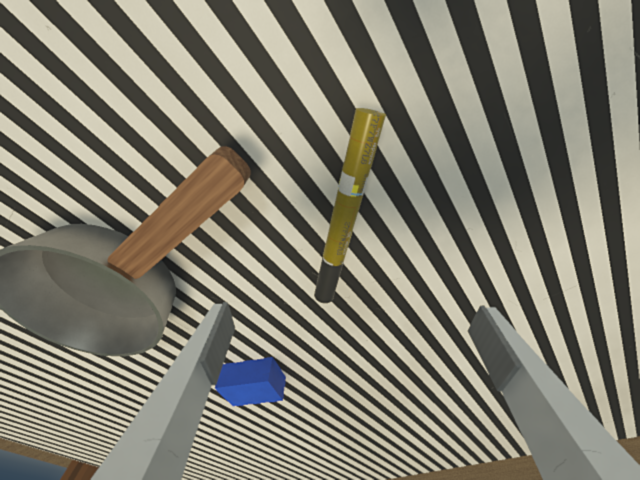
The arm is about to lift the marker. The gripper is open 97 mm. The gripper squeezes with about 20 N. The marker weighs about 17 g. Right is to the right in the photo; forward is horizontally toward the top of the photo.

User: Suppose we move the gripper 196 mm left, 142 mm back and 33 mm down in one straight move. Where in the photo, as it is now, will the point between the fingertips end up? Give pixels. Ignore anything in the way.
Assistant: (99, 392)

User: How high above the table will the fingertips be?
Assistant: 57 mm

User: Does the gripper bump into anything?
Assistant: No

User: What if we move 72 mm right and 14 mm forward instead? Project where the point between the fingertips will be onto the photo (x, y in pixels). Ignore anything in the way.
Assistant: (549, 295)

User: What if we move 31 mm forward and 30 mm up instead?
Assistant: (368, 331)

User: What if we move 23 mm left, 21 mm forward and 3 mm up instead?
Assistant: (291, 282)

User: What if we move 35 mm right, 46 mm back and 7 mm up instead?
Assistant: (418, 392)
